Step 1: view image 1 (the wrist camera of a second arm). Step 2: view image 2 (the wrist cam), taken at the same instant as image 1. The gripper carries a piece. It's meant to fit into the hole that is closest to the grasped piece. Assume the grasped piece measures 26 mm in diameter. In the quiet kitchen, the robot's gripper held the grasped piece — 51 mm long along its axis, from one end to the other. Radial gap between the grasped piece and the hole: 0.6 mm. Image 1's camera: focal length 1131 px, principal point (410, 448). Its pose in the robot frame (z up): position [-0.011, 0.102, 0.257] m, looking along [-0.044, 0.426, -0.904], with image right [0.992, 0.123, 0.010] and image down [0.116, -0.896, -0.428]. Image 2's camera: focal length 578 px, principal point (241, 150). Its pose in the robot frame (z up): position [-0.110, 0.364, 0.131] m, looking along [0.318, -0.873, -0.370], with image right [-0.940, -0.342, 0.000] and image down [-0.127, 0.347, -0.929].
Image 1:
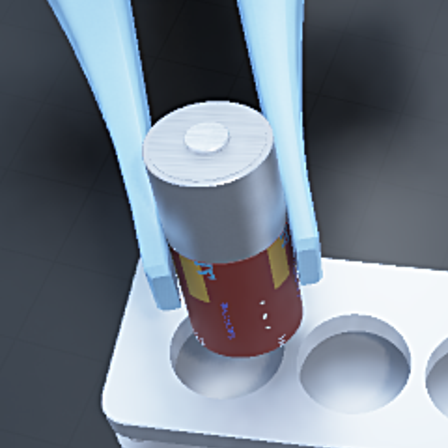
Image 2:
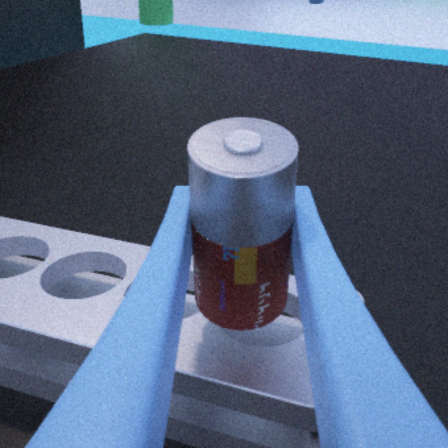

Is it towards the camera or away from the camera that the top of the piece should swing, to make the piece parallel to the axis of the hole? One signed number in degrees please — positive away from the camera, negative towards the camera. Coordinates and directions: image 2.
+11

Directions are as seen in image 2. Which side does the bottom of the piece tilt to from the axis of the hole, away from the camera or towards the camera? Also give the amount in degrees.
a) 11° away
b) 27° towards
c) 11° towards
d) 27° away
a

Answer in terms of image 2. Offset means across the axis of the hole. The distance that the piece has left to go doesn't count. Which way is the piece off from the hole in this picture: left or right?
left

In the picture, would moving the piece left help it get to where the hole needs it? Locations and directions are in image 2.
No

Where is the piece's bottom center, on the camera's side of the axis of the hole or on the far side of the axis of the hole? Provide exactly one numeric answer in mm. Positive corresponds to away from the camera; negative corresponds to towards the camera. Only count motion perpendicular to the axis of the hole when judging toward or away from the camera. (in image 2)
-2.3

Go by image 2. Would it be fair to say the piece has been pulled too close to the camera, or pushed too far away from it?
pulled
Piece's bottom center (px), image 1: (247, 316)
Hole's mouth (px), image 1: (227, 348)
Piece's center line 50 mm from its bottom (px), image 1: (207, 141)
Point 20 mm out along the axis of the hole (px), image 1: (214, 302)
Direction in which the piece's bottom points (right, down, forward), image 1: [0.04, 0.59, 0.80]
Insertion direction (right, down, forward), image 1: [-0.01, 0.43, 0.90]
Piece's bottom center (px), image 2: (241, 294)
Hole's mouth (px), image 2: (263, 314)
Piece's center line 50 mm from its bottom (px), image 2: (242, 143)
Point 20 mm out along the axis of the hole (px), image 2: (264, 255)
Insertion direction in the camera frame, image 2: [0.00, 0.93, 0.37]
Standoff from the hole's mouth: 8.6 mm
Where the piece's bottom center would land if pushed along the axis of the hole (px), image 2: (241, 319)
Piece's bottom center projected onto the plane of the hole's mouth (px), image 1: (252, 335)
